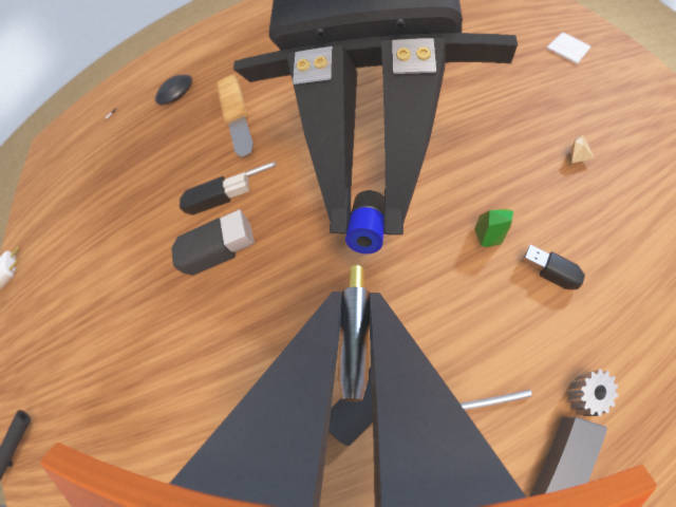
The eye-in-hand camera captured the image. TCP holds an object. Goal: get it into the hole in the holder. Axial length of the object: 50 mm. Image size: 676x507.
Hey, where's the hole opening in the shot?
x=364, y=241
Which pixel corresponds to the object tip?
x=356, y=267
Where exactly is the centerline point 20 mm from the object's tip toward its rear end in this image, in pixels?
x=355, y=316
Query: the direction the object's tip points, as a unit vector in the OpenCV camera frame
[0.05, -0.82, 0.57]
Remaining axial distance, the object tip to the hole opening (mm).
11.6 mm
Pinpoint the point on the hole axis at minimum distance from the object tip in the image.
x=360, y=264
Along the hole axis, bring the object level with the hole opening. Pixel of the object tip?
x=360, y=245
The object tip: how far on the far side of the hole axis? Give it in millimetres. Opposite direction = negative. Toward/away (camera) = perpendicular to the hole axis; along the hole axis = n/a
2.4
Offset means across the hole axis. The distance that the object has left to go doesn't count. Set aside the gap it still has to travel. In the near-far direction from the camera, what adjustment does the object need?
Move it nearer the camera.
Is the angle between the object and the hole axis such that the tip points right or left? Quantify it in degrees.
8° left
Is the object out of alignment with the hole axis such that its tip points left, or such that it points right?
Left
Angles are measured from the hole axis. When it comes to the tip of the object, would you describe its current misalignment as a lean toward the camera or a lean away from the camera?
Toward
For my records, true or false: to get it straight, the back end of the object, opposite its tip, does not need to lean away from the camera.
True
